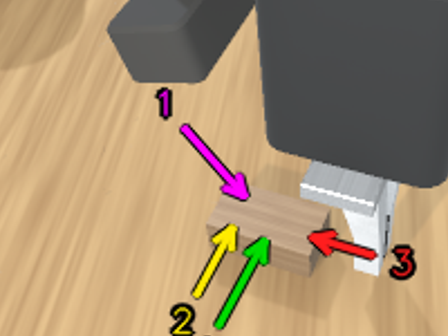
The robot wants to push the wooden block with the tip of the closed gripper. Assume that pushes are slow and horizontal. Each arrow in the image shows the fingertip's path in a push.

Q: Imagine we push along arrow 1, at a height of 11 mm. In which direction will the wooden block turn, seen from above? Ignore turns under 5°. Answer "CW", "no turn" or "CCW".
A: no turn
